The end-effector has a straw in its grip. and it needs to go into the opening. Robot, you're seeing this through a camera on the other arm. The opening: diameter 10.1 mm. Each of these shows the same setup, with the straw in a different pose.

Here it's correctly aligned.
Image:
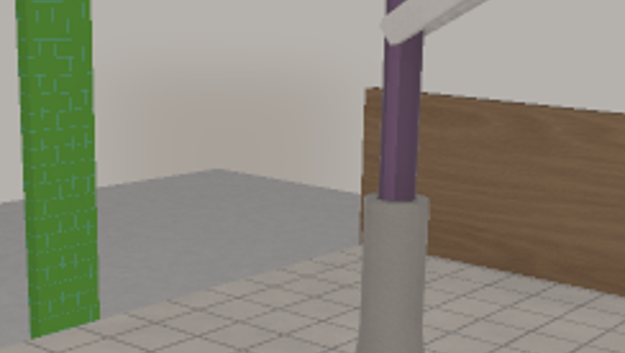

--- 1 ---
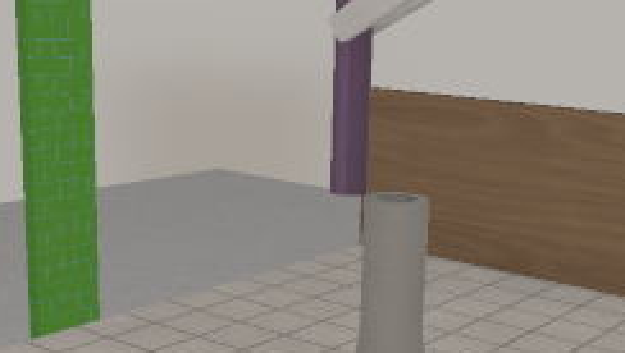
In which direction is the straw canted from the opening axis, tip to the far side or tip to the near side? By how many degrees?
0°
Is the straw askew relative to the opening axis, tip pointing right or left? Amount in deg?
0°
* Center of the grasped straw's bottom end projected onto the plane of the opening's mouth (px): x=348, y=192
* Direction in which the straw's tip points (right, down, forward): [-0.04, 0.97, 0.24]

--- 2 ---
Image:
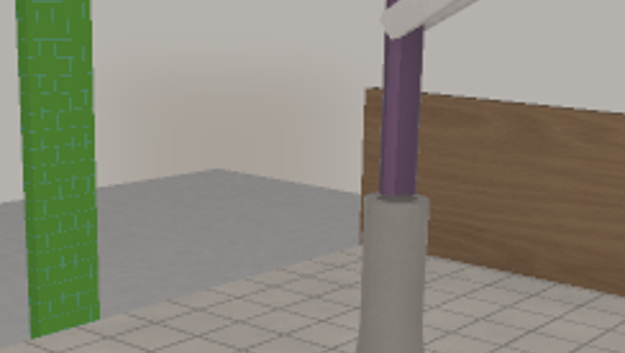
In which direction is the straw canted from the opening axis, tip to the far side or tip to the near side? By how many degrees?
0°
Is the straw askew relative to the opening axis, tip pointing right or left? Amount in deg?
0°
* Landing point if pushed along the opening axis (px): x=397, y=198
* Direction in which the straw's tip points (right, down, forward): [-0.04, 0.97, 0.24]

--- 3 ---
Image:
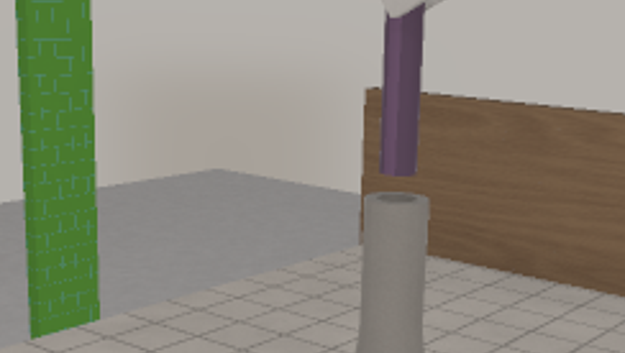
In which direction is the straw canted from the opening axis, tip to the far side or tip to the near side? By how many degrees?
0°
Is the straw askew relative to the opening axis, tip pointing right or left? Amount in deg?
0°
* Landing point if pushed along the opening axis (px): x=396, y=198
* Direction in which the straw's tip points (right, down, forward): [-0.04, 0.97, 0.24]

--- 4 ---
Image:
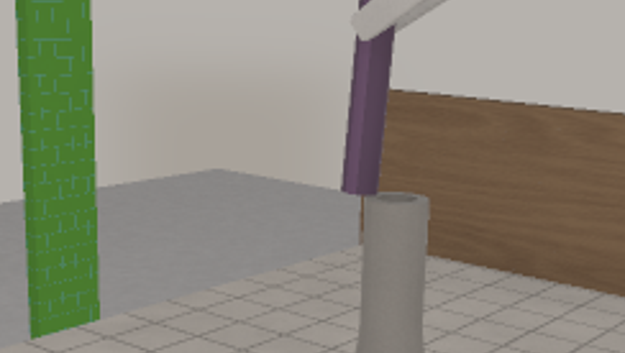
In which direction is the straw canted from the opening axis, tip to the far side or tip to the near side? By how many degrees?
0°
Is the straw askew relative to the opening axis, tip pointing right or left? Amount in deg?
Left, 4°
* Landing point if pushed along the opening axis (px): x=359, y=193
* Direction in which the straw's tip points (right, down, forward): [-0.10, 0.97, 0.23]

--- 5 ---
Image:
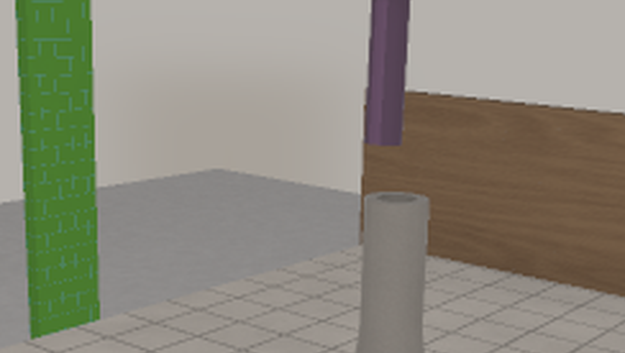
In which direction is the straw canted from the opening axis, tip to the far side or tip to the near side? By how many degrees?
Near side, 3°
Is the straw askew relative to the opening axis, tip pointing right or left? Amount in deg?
Left, 1°
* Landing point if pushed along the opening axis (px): x=380, y=196
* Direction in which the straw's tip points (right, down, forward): [-0.05, 0.98, 0.19]

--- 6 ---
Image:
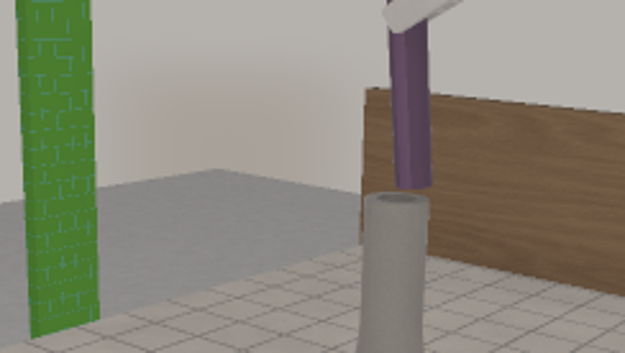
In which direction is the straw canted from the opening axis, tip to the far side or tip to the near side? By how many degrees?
Far side, 4°
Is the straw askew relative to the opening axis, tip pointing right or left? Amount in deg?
Right, 5°
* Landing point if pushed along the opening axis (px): x=413, y=199
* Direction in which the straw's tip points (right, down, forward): [0.05, 0.95, 0.31]

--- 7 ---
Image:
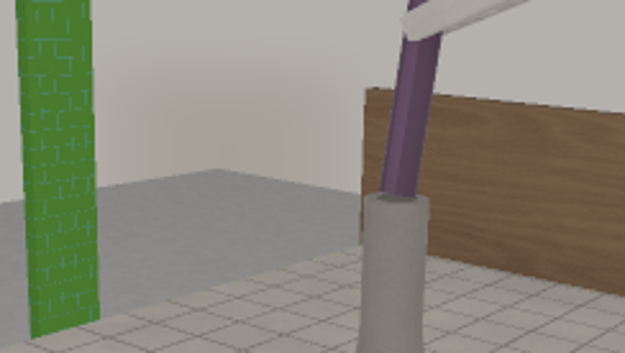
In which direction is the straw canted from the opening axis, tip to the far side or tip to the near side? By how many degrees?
Near side, 3°
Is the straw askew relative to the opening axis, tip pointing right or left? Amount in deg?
Left, 6°
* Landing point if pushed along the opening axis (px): x=397, y=198
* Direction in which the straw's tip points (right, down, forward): [-0.15, 0.97, 0.19]
